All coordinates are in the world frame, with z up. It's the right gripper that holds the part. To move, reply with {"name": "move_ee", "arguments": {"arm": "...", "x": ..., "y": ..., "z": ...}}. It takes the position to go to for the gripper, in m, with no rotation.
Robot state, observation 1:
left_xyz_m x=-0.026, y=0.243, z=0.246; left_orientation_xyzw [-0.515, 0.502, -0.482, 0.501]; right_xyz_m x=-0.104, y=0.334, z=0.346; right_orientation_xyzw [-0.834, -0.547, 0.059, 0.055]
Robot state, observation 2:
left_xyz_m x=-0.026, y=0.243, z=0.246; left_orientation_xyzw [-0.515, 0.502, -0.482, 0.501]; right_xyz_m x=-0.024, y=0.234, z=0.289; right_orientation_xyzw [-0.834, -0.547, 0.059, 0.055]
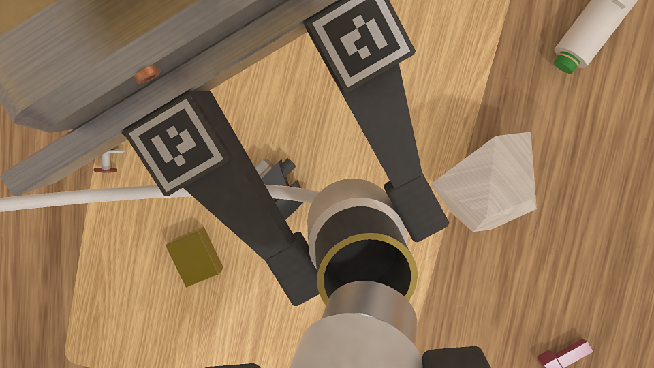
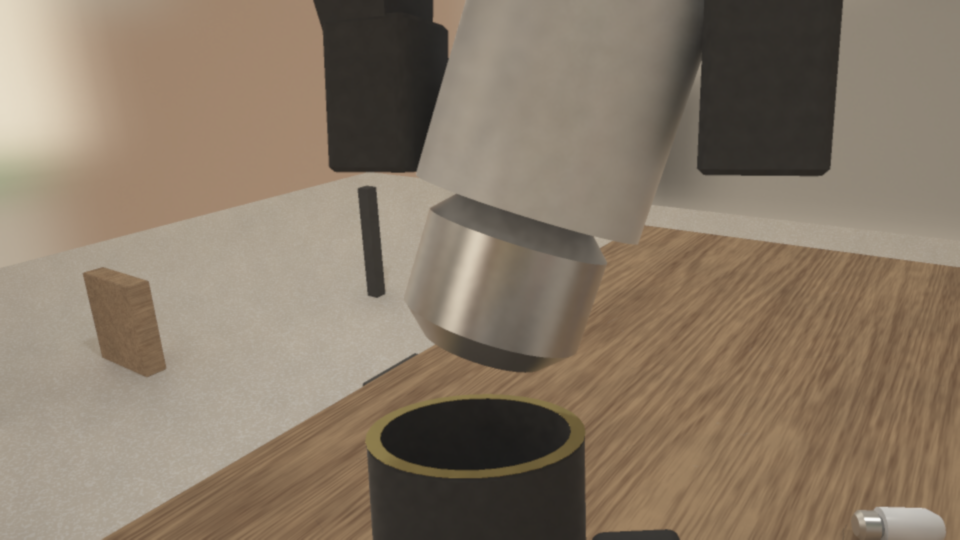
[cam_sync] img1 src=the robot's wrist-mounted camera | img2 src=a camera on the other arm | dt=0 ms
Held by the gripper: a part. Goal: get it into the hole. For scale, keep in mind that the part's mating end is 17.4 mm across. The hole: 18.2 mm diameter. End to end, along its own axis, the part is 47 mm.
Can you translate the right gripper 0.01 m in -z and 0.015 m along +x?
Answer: {"name": "move_ee", "arguments": {"arm": "right", "x": -0.009, "y": 0.234, "z": 0.279}}
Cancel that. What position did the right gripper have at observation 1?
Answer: x=-0.104, y=0.334, z=0.346
